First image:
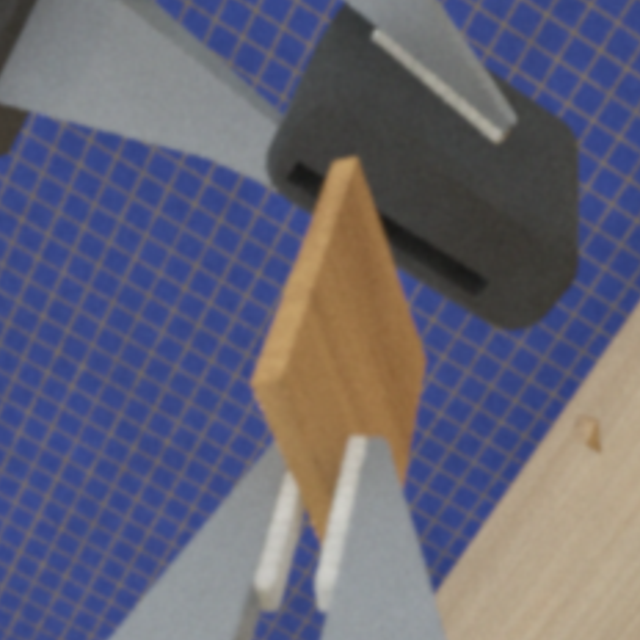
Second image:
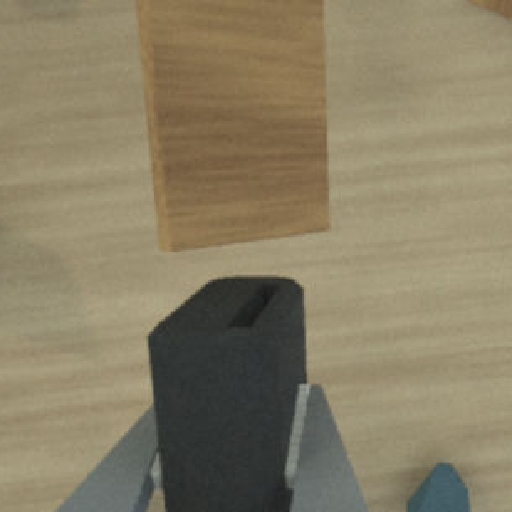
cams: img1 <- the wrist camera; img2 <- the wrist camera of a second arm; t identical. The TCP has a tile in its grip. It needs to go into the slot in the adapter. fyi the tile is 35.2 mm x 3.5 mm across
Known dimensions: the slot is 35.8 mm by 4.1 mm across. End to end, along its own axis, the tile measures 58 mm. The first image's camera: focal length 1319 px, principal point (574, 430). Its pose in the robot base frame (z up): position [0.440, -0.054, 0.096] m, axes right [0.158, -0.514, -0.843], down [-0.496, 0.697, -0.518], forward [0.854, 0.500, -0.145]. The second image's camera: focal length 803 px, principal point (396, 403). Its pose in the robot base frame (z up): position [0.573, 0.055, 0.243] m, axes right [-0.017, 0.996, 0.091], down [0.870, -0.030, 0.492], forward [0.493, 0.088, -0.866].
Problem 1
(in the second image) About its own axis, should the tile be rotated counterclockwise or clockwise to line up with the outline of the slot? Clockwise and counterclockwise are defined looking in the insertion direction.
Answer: Counterclockwise
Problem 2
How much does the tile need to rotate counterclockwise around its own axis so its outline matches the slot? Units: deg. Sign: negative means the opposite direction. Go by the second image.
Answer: 41
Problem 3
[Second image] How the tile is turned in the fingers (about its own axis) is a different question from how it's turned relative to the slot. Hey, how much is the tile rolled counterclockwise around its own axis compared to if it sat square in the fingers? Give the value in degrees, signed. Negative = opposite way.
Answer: 12
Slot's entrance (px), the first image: (390, 231)
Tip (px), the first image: (382, 265)
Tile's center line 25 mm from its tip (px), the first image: (359, 352)
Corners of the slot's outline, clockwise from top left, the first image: (297, 159), (491, 281), (477, 299), (284, 179)
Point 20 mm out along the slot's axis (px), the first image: (374, 294)
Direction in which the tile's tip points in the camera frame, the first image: [0.01, -0.58, 0.82]
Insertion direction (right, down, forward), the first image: [0.00, -0.58, 0.81]
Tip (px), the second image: (251, 239)
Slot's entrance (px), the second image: (256, 303)
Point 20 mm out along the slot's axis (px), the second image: (250, 189)
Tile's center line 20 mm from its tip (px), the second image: (244, 119)
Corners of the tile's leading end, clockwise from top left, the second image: (159, 250), (317, 229), (329, 230), (172, 252)
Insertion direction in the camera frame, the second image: [0.00, 0.94, 0.33]
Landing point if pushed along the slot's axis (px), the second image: (255, 303)
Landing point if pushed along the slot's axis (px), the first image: (391, 230)
